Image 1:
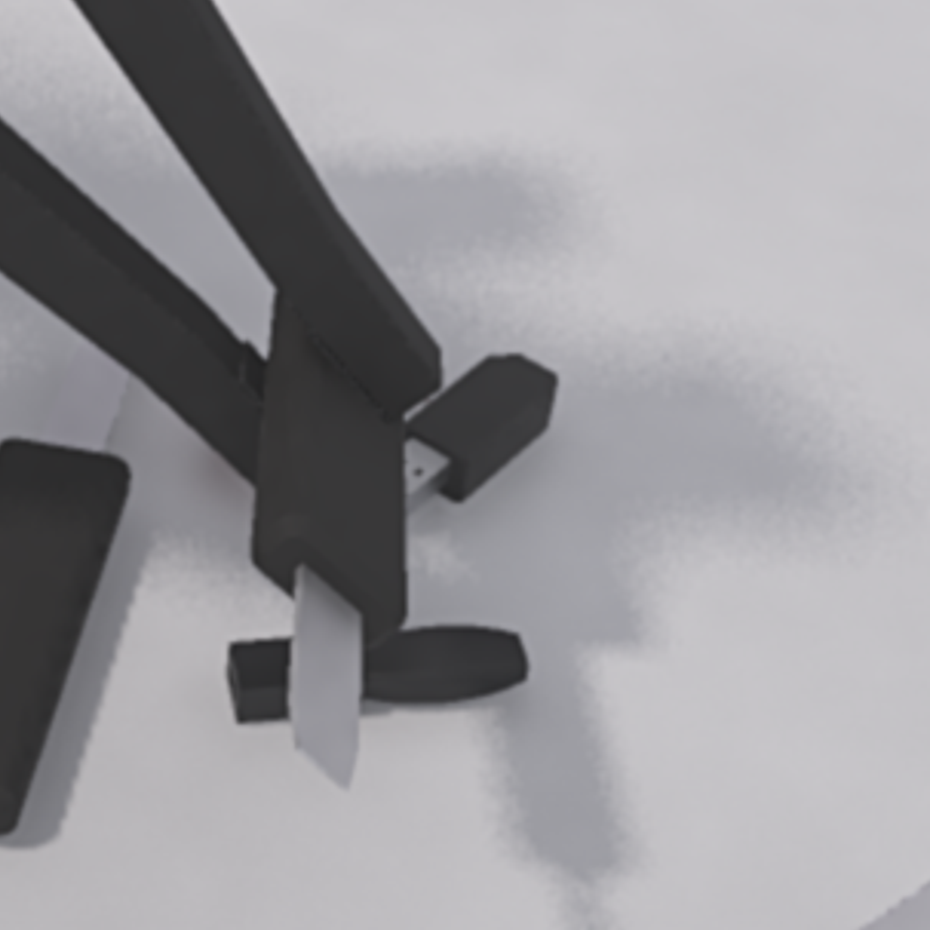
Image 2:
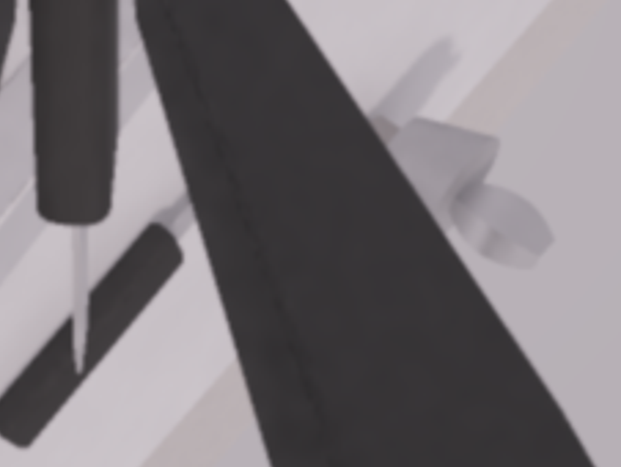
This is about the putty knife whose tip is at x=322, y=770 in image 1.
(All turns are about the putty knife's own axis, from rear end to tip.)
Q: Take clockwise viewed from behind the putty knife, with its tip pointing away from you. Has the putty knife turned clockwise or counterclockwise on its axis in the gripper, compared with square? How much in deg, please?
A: clockwise, 6.2°
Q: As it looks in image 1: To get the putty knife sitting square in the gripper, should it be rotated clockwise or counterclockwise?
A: clockwise
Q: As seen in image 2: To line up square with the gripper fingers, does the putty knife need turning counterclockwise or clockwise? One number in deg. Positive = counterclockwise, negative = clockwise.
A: 6.2
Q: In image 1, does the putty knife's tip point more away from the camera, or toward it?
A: toward
